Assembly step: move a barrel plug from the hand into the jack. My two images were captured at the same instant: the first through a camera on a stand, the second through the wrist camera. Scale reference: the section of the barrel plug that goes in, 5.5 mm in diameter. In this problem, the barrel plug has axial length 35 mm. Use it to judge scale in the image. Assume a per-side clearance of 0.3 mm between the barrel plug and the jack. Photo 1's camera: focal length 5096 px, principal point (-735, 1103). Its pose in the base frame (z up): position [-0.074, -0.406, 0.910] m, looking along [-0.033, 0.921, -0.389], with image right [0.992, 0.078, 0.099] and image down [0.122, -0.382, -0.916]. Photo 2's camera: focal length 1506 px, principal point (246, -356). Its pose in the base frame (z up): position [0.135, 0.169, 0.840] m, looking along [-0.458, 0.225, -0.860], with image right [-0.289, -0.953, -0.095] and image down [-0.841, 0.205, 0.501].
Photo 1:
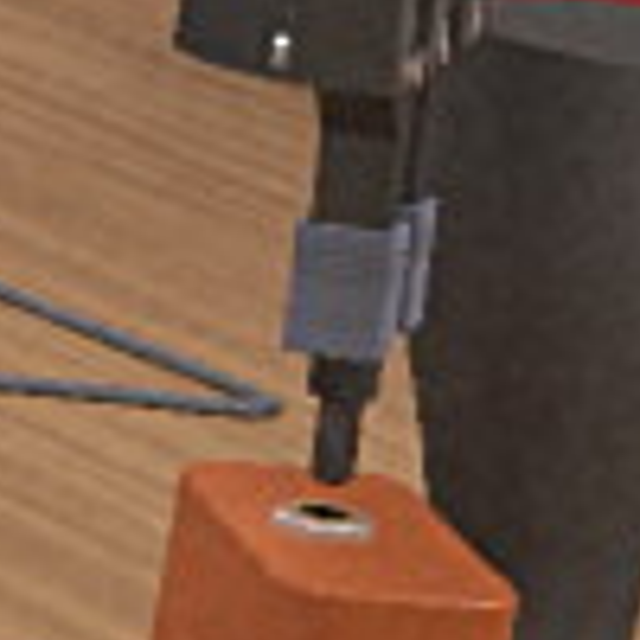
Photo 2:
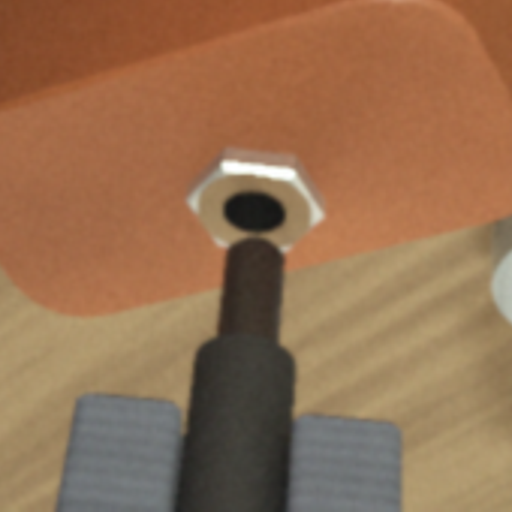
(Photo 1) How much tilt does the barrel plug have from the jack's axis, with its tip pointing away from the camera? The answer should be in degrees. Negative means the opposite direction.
0
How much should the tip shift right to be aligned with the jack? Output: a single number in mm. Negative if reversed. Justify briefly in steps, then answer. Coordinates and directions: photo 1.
Tip at (331, 481), jack at (324, 512)
Gap along the axis ≈ 4.2 mm
Pushed straight in, it lands at (325, 514)
Its miss has a component of 0.9 px right
Scale that way ≈ 8.25 px/mm
Offset = 0.9 / 8.25 = 0.1 mm
So: -0.1
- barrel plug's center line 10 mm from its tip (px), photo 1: (341, 401)
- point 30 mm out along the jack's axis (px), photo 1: (369, 274)
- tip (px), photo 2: (256, 249)
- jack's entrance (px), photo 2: (254, 212)
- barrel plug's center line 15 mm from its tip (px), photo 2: (240, 409)
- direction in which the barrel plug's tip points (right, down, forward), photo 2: [0.09, -0.55, 0.83]
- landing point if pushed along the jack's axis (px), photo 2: (260, 211)
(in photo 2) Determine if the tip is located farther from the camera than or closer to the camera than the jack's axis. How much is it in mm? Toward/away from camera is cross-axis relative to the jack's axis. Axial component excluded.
0.2 mm closer
